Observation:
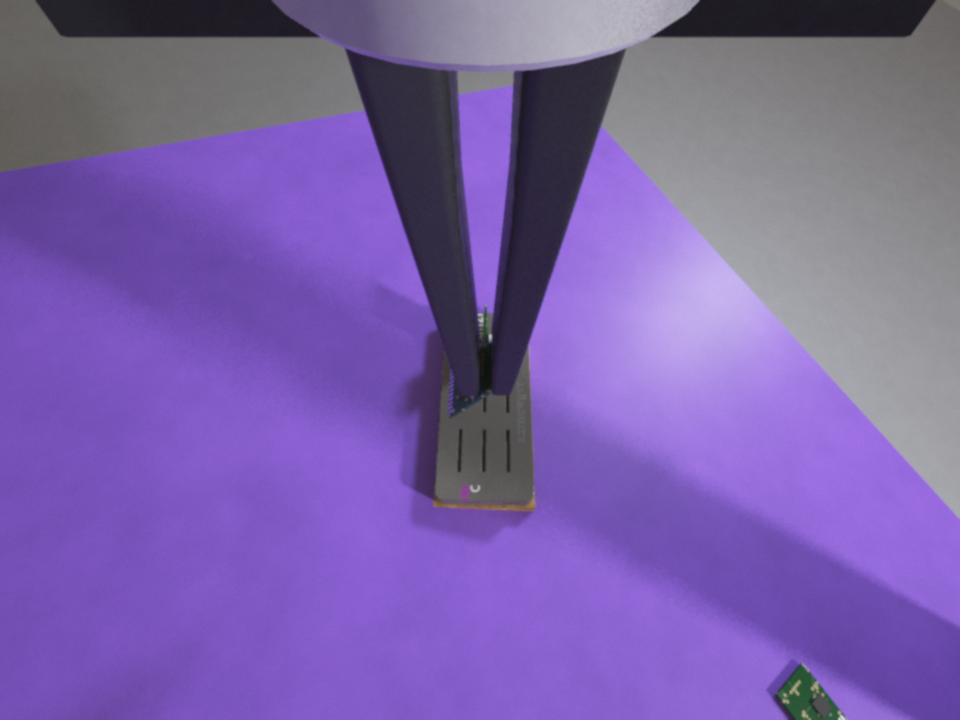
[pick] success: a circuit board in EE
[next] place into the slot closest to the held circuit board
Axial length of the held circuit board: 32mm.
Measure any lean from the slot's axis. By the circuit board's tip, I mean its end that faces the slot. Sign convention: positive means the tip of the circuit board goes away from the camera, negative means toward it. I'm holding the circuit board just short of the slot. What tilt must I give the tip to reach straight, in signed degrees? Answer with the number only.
-8
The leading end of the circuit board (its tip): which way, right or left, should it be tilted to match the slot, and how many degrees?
Right, 31°
